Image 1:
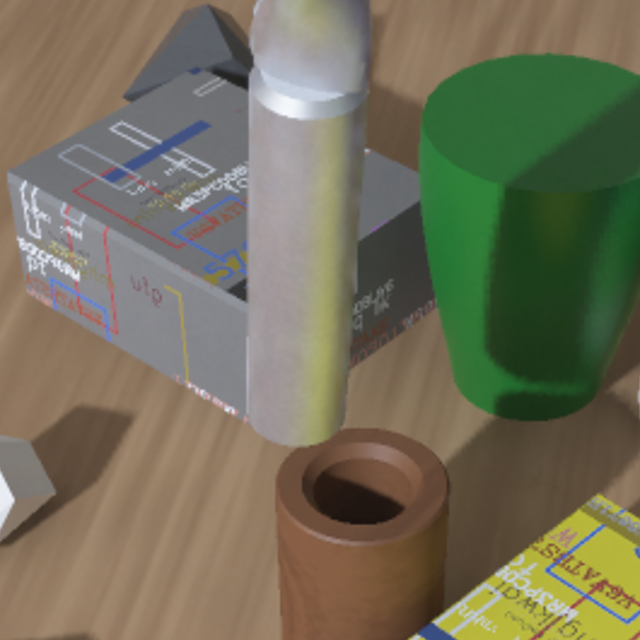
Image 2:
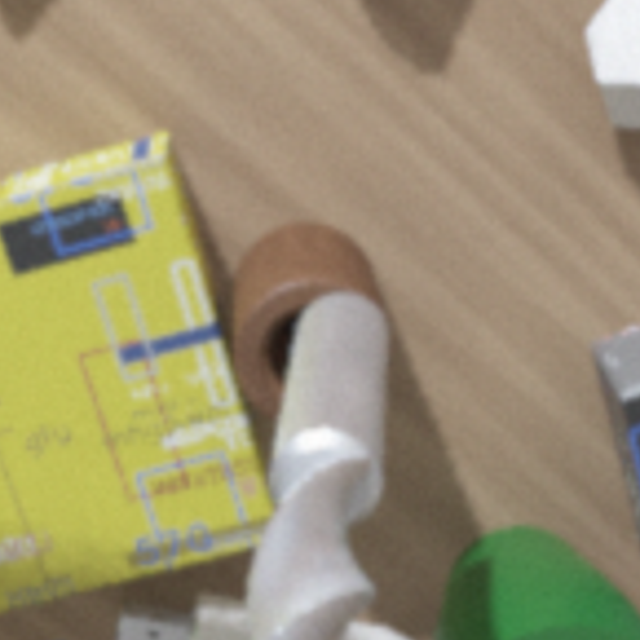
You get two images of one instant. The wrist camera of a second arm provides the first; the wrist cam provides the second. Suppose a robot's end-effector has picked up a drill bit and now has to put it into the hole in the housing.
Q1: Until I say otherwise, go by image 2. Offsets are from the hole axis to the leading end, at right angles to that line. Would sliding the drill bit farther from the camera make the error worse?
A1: No

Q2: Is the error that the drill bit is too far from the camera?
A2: No

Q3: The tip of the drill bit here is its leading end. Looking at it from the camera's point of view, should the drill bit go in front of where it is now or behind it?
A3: behind

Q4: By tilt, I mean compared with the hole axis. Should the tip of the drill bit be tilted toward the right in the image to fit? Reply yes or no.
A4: no

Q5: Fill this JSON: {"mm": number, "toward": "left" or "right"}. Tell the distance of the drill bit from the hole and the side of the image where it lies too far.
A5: {"mm": 5, "toward": "right"}

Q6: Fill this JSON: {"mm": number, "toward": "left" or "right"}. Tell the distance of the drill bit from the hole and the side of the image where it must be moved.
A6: {"mm": 5, "toward": "left"}

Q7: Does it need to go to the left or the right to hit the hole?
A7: left
